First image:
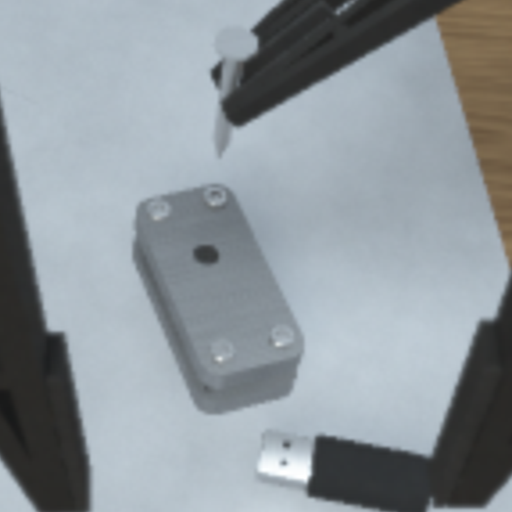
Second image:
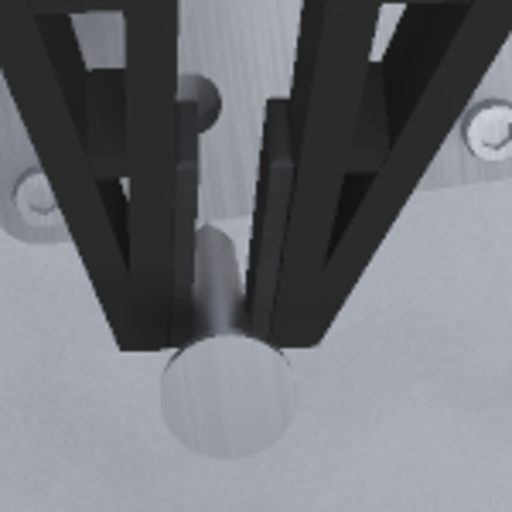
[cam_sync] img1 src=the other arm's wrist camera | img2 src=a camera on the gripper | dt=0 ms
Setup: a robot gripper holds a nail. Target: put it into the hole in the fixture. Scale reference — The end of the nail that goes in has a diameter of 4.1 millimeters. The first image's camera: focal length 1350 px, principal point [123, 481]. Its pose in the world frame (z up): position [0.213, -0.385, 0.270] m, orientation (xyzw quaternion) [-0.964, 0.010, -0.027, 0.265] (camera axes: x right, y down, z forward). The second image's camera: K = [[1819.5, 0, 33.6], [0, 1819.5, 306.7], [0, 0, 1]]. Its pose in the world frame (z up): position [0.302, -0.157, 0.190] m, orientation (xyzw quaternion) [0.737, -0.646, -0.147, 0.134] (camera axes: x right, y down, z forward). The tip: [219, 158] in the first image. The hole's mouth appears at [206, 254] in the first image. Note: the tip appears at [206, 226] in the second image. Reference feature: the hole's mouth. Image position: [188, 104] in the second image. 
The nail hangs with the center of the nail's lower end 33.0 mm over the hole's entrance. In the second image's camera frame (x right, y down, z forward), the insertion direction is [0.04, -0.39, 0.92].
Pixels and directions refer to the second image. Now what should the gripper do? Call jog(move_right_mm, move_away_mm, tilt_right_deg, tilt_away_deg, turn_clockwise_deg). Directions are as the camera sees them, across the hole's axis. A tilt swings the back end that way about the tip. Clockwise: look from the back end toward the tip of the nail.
jog(-0.3, -0.6, 0, 0, 0)
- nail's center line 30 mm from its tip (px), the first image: [234, 51]
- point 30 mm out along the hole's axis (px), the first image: [219, 166]
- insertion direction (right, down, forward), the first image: [-0.05, 0.51, 0.86]
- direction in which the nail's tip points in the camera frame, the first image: [-0.05, 0.51, 0.86]
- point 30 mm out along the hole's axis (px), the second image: [201, 207]
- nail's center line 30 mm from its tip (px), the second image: [226, 382]
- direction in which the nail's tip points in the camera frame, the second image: [0.04, -0.39, 0.92]
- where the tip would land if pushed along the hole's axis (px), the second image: [191, 109]
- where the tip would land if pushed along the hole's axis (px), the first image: [204, 255]
